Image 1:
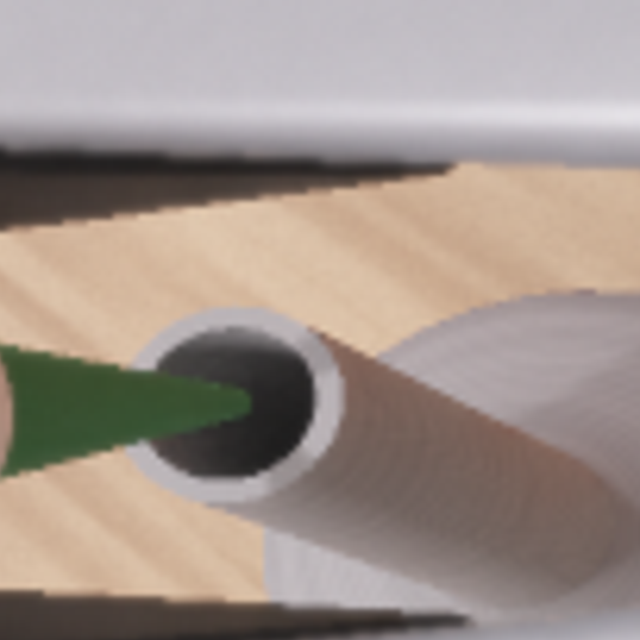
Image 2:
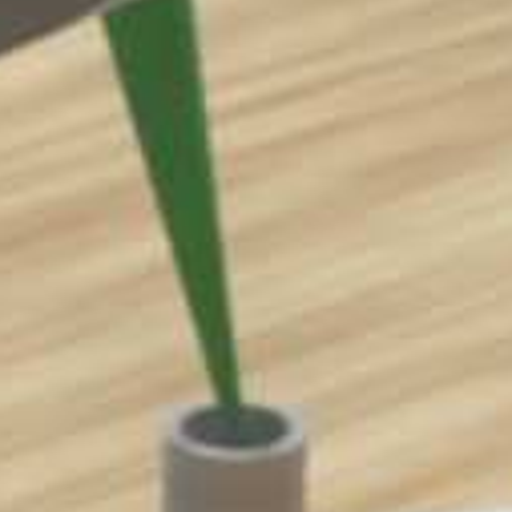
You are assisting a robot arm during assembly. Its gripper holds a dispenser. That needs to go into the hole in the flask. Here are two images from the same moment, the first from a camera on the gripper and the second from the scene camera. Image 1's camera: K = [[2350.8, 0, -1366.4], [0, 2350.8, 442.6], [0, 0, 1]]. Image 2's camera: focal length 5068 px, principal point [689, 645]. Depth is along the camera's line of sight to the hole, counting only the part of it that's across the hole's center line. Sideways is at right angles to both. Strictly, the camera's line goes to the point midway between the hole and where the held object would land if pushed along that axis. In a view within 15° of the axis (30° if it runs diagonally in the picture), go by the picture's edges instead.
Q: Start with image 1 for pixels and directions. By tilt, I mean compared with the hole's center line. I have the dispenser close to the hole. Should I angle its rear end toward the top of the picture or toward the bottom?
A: Top
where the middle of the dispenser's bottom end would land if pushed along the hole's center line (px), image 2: [235, 430]
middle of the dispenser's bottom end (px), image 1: [235, 402]
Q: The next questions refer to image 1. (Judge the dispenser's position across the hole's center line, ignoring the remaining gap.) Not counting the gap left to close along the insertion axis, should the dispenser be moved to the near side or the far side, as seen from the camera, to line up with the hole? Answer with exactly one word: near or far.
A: far
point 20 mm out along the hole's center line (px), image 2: [238, 231]
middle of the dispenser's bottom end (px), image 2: [235, 426]
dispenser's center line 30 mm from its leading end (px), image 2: [174, 139]
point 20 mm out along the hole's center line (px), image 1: [92, 347]
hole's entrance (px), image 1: [225, 404]
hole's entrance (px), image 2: [235, 426]
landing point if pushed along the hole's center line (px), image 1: [237, 403]
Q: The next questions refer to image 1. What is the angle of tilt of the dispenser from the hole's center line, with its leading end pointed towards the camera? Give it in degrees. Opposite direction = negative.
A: -8
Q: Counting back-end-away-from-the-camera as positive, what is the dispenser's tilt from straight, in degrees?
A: -8 degrees
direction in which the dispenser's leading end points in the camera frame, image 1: [0.79, -0.02, 0.61]
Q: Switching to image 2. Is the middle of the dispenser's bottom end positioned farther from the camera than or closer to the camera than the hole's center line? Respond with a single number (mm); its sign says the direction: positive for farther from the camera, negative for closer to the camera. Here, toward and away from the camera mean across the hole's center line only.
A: -1
